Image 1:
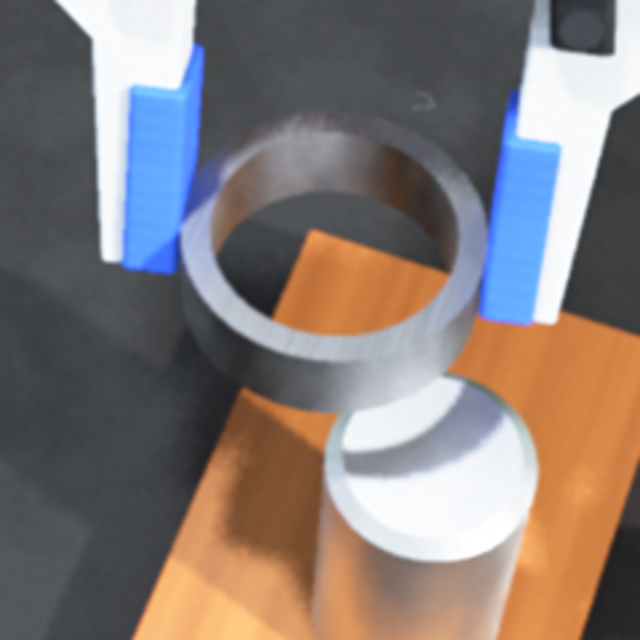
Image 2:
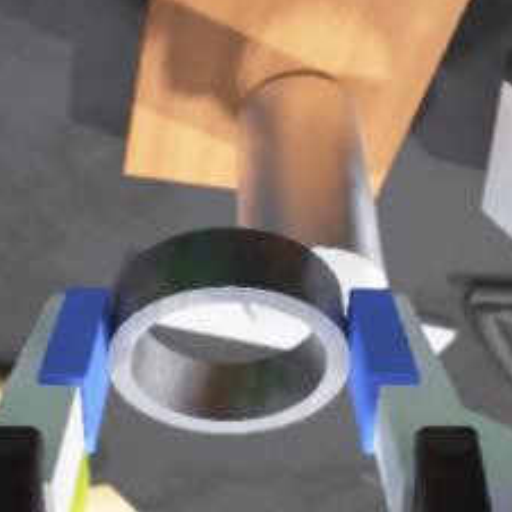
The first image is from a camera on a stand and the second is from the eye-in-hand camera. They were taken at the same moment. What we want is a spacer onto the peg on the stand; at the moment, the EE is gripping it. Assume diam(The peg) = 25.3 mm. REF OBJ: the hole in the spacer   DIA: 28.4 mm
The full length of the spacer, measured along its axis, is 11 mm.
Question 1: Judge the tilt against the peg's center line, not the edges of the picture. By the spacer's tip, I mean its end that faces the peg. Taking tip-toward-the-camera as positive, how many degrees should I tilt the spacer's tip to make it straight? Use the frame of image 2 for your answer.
3 degrees
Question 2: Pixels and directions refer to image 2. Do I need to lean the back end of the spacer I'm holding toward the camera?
No.
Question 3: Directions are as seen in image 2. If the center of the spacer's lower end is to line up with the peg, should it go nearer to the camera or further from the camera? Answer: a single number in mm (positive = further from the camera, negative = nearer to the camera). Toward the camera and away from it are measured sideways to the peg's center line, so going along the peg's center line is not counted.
15.2
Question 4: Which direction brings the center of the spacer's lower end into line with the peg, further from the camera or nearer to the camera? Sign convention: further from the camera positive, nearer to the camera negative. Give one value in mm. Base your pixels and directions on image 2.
15.2
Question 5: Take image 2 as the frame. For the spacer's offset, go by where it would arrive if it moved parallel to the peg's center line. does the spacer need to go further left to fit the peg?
no
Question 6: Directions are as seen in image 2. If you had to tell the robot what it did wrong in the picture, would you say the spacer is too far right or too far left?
I'd say it's too far left.
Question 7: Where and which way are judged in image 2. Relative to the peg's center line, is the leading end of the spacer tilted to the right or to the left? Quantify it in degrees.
0°
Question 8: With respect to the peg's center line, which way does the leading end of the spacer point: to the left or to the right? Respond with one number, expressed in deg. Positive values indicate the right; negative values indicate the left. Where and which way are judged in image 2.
0
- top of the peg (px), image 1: [432, 455]
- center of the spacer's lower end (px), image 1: [330, 288]
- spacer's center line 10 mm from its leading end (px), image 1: [334, 238]
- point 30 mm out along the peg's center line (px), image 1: [454, 328]
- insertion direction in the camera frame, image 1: [-0.07, 0.49, 0.87]
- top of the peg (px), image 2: [313, 304]
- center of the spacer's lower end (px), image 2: [228, 307]
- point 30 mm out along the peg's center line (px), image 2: [327, 463]
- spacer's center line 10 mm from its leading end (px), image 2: [228, 360]
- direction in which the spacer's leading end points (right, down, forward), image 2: [0.00, -0.74, 0.67]
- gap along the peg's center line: 10.9 mm
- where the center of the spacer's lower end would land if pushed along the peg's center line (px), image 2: [227, 252]
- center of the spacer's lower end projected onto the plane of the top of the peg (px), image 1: [326, 334]
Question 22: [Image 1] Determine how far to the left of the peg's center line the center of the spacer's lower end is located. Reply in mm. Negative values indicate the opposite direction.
14.4
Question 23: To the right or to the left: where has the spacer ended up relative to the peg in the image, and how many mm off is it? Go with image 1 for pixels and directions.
To the left, 14.4 mm
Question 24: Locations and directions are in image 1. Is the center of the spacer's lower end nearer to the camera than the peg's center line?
no
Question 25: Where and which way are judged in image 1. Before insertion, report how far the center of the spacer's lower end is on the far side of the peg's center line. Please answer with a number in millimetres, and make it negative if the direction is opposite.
14.6
